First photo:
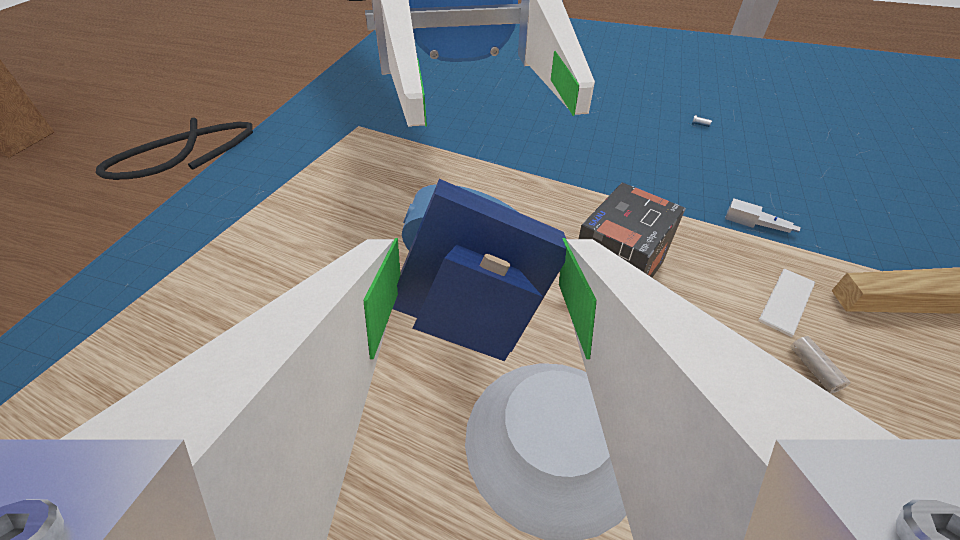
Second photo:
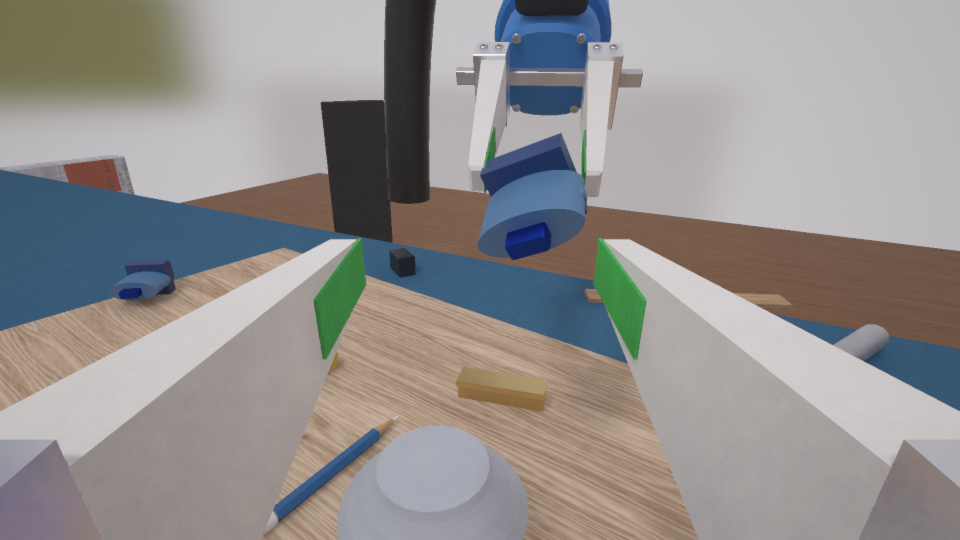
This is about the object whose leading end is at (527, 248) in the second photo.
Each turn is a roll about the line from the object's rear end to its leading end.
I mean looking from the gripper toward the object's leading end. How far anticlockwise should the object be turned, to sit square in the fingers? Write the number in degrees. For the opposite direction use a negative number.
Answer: 24.0
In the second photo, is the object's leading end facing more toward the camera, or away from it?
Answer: toward
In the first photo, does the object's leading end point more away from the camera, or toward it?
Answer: away
